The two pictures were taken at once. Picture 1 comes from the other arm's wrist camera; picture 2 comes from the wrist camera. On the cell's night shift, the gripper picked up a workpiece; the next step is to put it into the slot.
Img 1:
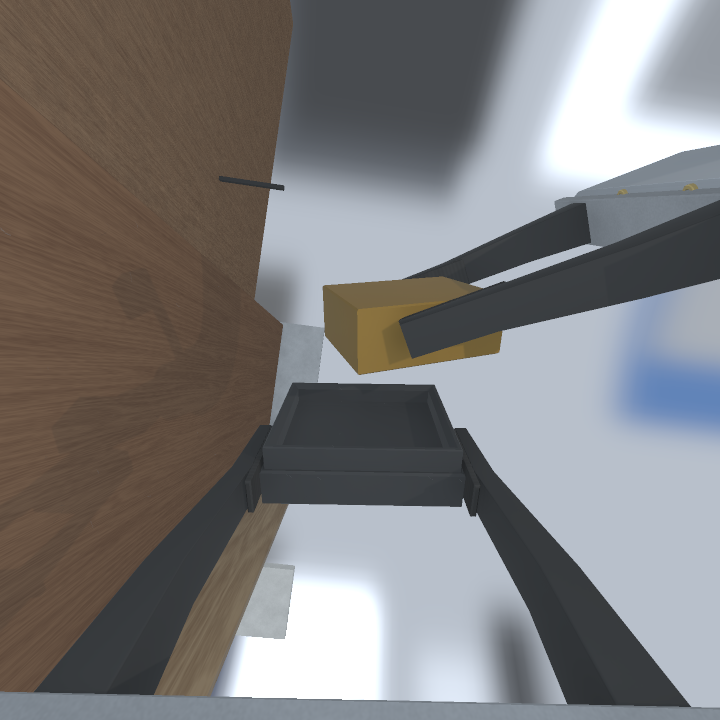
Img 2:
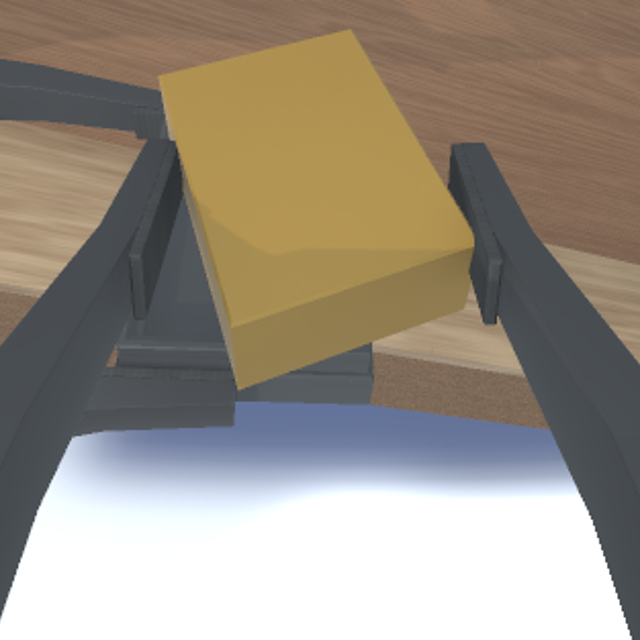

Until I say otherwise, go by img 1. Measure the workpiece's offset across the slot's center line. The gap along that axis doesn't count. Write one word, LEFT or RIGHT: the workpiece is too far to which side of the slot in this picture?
RIGHT
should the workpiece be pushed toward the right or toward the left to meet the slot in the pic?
toward the left
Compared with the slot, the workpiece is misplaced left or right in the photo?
Right
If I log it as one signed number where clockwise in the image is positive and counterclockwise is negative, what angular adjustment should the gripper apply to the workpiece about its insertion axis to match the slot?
20.4°
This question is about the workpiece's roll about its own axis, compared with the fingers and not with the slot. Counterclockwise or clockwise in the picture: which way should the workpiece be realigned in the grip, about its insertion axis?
clockwise
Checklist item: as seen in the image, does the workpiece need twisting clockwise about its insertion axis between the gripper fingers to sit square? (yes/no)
Yes
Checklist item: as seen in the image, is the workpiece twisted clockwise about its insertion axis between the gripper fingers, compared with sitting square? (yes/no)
No
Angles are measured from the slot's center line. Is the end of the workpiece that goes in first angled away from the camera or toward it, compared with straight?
away
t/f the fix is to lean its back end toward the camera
false
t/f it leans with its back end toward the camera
true
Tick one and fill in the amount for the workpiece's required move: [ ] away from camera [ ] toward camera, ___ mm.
Toward camera, 13 mm
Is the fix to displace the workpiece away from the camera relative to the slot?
No
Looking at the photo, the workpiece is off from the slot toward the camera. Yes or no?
No
